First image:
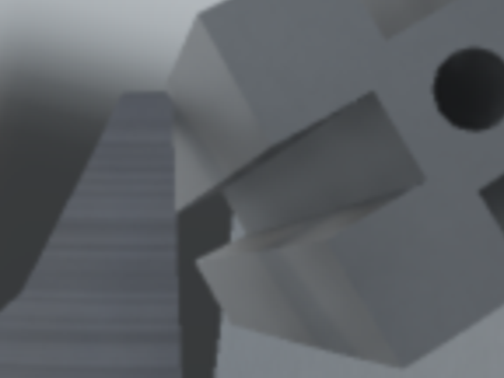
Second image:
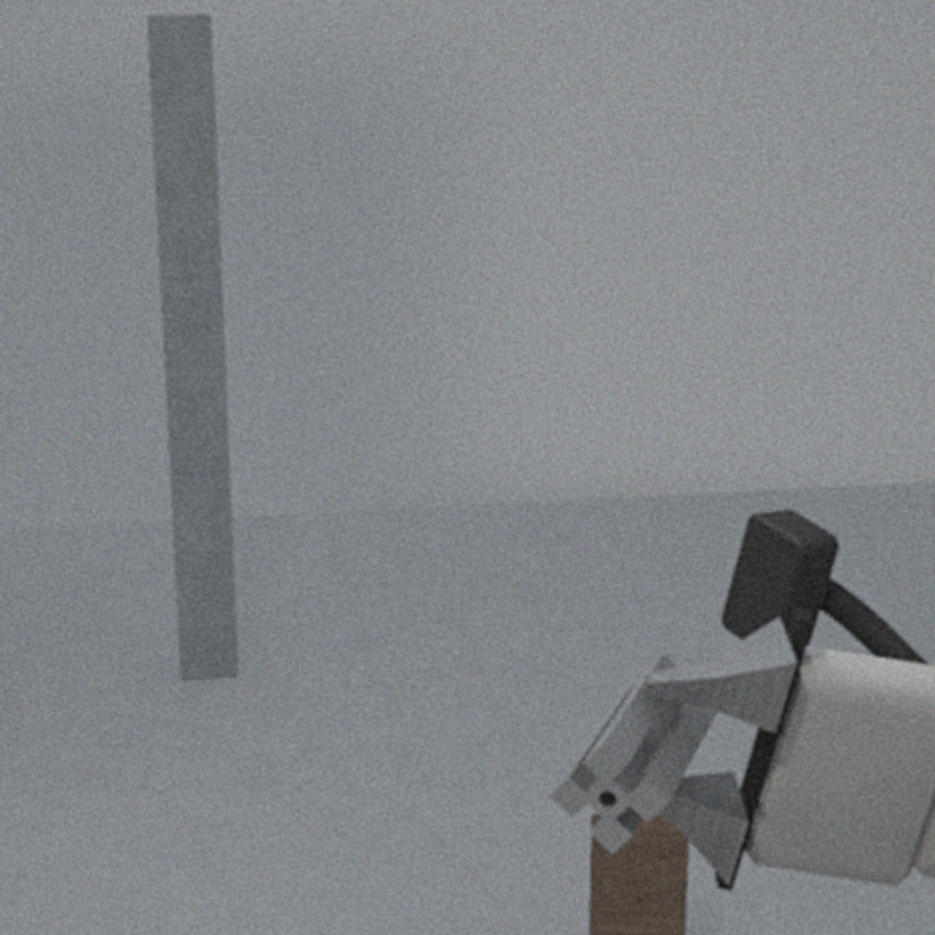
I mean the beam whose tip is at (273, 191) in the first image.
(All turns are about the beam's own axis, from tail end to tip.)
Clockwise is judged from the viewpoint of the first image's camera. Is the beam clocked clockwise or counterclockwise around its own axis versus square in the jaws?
Counterclockwise

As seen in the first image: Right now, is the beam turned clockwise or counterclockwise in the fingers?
Counterclockwise

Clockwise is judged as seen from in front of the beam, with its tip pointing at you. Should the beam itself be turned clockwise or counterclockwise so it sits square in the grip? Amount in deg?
26.9° counterclockwise

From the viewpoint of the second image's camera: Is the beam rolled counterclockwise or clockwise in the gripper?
Clockwise
